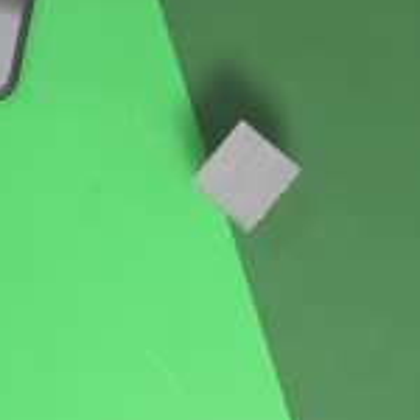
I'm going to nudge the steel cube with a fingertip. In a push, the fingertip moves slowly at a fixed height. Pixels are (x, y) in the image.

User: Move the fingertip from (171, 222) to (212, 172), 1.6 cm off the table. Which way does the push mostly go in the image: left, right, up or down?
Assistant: up

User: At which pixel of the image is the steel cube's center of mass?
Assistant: (245, 179)

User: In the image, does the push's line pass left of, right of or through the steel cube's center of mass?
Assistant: Left of it

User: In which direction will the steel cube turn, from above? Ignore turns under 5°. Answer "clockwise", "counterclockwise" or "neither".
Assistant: clockwise
